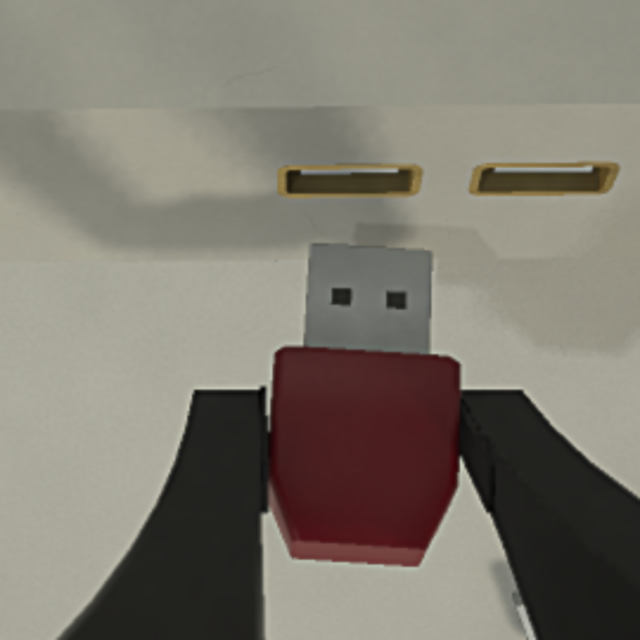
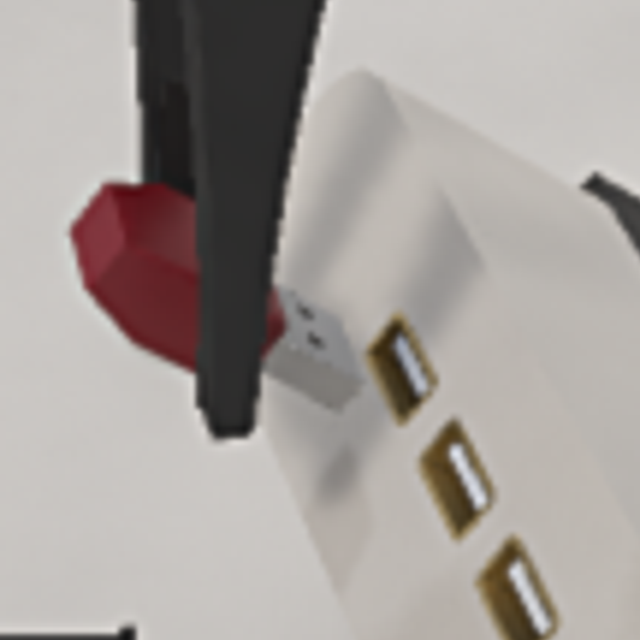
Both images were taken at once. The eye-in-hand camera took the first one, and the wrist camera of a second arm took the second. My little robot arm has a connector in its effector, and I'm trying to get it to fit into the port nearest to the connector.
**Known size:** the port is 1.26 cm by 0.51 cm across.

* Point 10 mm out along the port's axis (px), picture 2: (326, 332)
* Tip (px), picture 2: (340, 366)
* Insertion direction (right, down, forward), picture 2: [0.70, 0.35, 0.62]
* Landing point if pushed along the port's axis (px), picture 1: (367, 189)
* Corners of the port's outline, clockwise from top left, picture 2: (397, 316), (433, 385), (403, 422), (368, 352)
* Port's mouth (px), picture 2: (400, 368)

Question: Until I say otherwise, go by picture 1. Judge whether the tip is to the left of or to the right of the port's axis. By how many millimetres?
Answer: Right, 1.8 mm

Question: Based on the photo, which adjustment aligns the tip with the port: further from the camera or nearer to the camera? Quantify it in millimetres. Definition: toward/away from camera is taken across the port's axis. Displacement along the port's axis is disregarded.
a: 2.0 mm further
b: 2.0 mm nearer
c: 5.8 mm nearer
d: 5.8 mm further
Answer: b

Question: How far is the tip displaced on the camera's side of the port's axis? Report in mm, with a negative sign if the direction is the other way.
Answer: -2.0

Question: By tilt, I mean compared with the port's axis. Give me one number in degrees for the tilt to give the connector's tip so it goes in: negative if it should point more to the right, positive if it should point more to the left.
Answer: +4°

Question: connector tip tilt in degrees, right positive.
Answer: 4
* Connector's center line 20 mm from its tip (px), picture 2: (182, 281)
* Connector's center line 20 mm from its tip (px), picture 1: (361, 447)
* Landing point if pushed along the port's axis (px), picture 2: (394, 392)
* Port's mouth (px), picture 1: (349, 181)

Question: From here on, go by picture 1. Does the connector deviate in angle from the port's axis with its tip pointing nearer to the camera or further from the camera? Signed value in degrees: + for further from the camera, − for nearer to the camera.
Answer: 1
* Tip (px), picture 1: (369, 255)
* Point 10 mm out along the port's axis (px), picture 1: (351, 272)

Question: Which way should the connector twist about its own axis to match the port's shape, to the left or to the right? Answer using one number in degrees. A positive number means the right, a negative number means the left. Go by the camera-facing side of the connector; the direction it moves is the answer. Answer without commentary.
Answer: -1
